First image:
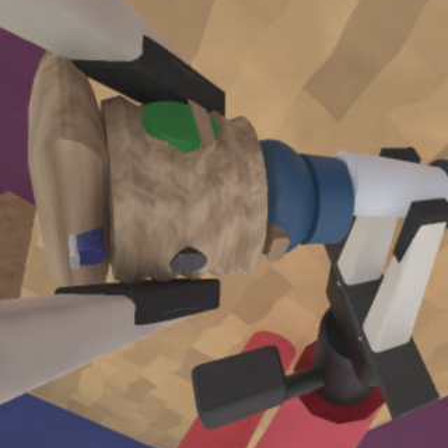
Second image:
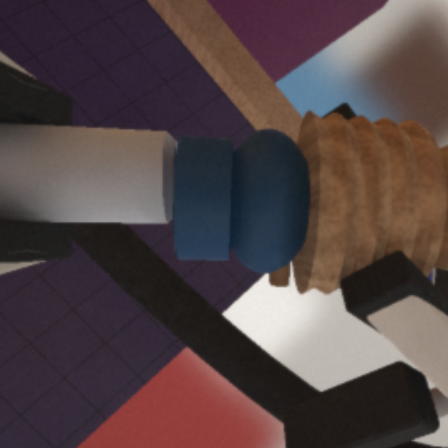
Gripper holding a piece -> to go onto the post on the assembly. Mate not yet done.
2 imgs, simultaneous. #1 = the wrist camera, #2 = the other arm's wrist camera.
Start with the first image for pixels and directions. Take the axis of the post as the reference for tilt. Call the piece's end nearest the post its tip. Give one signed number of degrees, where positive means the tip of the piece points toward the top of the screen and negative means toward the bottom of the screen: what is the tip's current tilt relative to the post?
2
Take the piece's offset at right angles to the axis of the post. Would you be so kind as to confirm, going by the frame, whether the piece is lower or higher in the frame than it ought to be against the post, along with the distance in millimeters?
Lower, 6 mm
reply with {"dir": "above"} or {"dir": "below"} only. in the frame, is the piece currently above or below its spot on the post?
{"dir": "below"}
